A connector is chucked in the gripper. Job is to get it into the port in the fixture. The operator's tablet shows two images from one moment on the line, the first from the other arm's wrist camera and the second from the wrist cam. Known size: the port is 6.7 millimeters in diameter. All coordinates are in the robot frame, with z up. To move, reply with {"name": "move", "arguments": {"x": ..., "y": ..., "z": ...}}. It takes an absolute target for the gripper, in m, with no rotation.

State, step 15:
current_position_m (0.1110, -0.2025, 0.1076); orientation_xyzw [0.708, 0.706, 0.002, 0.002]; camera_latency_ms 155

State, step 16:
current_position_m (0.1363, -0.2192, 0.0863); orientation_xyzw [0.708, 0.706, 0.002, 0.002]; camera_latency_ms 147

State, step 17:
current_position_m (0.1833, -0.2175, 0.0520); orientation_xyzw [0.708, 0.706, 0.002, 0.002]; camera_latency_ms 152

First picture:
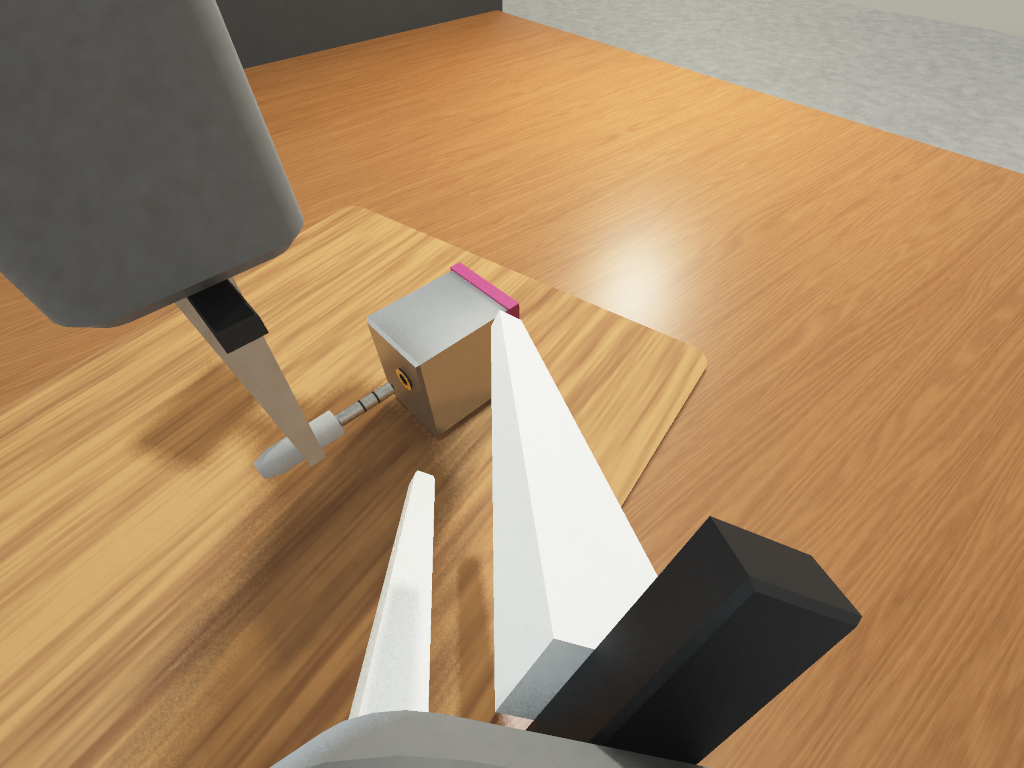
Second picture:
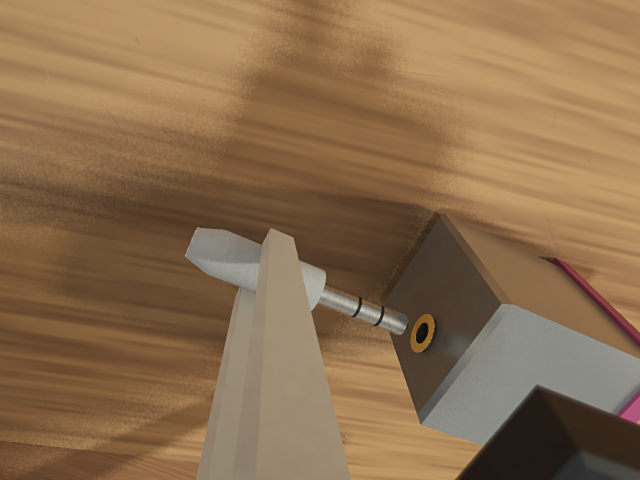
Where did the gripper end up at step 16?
(0.1363, -0.2192, 0.0863)

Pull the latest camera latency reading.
152 ms

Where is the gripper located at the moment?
(0.1833, -0.2175, 0.0520)
